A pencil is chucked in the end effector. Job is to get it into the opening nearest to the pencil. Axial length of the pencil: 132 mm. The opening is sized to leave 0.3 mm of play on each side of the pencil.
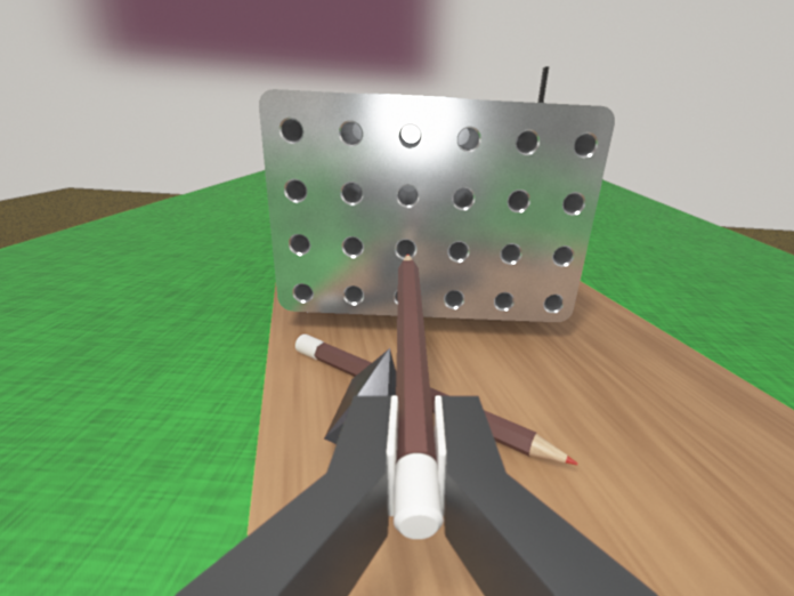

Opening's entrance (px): [405, 249]
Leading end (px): [407, 255]
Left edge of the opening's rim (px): [396, 248]
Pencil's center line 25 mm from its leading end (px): [408, 277]
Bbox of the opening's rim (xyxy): [396, 239, 415, 258]
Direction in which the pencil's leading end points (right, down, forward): [-0.03, -0.44, 0.90]
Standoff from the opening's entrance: 9.2 mm
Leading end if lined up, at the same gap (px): [405, 255]
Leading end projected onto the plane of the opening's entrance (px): [408, 249]

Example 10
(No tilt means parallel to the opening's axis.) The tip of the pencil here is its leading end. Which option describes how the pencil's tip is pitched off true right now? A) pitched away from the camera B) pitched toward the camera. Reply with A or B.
B

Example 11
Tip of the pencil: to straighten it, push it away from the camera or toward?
Away

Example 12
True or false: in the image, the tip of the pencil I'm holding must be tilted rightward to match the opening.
True

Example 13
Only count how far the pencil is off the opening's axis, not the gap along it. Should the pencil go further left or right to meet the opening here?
left

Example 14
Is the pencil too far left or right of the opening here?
right
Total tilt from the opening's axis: 4°
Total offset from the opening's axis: 1.2 mm
